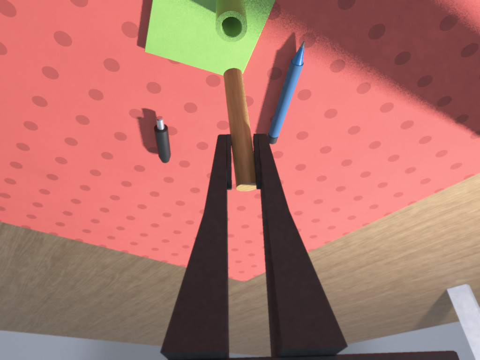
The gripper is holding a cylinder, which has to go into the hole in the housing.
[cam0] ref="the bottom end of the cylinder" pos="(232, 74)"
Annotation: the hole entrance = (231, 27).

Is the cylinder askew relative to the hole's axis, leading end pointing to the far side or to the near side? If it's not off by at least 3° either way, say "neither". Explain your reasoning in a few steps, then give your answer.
If it were straight, the cylinder would be seen about 35° from end-on
It's seen about 50° from end-on
Its tail end leans 50 - 35 = 15° to the far side, so its leading end points to the near side
Answer: Near side
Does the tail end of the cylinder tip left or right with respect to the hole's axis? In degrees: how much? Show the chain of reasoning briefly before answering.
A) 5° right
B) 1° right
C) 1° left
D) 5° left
Leading end at (232, 74)
50 mm back along its center line: (244, 166)
If it were straight, that would be at (234, 150)
The difference has a component of 9.7 px right
At about 2.4 px/mm, that's 9.7 / 2.4 = 4.0 mm
Its tail end leans asin(4.0 / 50) = 5° that way, so its leading end points left
Answer: A
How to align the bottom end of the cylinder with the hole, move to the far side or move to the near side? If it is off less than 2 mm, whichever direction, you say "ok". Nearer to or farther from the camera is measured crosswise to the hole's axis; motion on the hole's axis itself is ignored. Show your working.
Leading end at (232, 74), hole at (231, 27)
Gap along the axis ≈ 28.5 mm
Pushed straight in, it lands at (232, 43)
Its miss has a component of 15.9 px to the far side
Scale that way ≈ 1.8 px/mm
Offset = 15.9 / 1.8 = 8.8 mm
Answer: Near side
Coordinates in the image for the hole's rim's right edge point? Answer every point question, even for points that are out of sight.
(241, 27)
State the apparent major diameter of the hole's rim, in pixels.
20 px
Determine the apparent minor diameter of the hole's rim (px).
20 px
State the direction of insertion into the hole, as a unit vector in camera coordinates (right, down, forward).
[-0.03, -0.80, 0.60]
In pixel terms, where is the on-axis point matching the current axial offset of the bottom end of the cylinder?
(232, 58)
